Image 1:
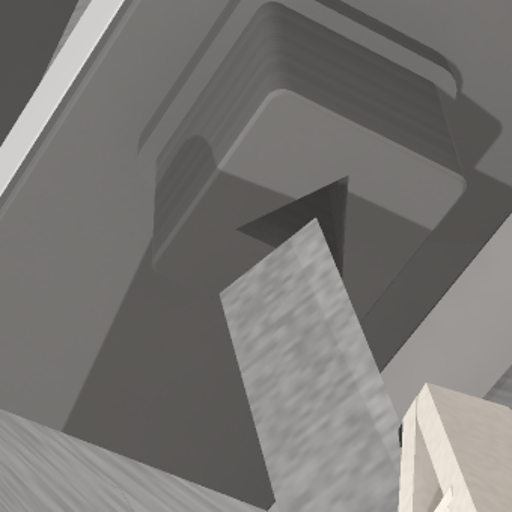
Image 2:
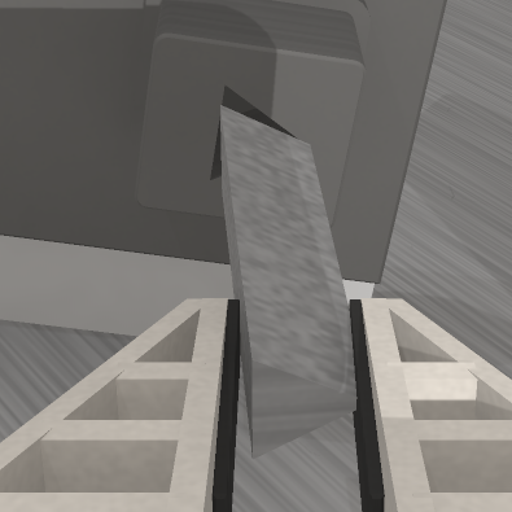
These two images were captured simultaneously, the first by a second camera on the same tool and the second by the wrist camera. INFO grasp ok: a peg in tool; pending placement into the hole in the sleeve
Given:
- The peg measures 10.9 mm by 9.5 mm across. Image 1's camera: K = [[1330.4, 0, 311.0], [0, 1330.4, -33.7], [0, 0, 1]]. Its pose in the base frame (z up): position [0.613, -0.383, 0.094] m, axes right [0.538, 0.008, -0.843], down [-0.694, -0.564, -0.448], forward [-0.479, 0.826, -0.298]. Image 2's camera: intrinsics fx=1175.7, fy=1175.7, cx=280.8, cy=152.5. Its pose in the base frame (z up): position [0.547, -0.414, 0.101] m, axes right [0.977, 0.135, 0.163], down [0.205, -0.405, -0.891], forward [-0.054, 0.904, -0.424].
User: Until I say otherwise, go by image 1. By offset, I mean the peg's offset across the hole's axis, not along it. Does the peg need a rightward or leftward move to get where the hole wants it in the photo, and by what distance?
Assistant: Rightward, 2.3 mm

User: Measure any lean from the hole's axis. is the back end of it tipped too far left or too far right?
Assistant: right

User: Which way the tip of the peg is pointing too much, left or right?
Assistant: It points too much to the left.

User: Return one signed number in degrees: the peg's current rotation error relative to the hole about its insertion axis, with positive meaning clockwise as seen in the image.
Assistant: -9

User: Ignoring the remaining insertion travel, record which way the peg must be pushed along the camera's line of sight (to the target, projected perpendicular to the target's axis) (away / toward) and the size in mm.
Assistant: Away, 1.6 mm

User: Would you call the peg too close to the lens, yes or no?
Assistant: Yes
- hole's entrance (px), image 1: (308, 228)
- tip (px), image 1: (289, 275)
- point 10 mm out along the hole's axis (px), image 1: (317, 299)
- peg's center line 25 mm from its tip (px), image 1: (365, 491)
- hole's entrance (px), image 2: (247, 137)
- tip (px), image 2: (250, 147)
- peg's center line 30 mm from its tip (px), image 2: (281, 341)
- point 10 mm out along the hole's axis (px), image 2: (247, 177)
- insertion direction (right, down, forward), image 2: [-0.02, -0.43, 0.90]
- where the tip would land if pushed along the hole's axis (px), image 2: (250, 115)
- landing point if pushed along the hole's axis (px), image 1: (283, 217)

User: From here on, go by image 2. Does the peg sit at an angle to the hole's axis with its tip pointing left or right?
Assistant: left

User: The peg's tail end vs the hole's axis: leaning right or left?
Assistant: right
